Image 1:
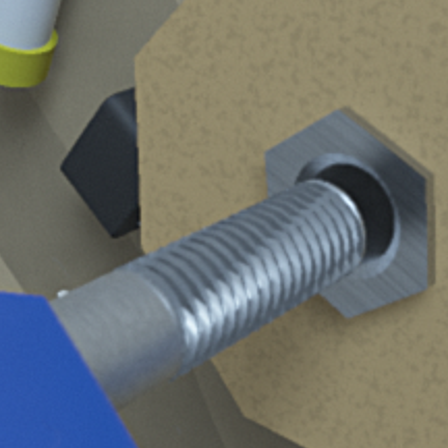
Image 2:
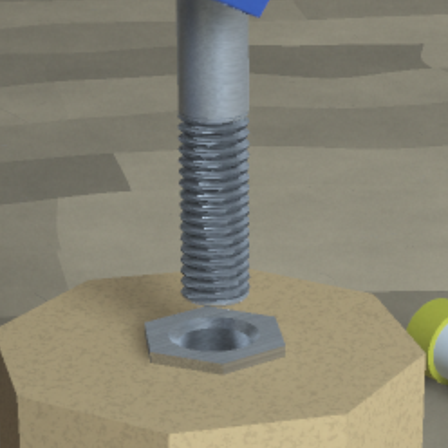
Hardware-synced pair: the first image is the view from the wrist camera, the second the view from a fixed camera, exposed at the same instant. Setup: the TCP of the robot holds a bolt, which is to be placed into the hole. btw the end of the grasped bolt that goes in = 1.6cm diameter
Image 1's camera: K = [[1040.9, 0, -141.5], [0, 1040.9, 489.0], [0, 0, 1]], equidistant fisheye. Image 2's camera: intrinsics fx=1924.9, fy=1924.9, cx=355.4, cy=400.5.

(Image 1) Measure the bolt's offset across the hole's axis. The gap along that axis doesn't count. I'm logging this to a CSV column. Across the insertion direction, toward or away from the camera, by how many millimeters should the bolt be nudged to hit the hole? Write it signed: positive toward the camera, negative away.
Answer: -4
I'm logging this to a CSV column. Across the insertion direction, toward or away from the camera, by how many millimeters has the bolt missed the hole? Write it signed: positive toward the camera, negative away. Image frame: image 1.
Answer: 4
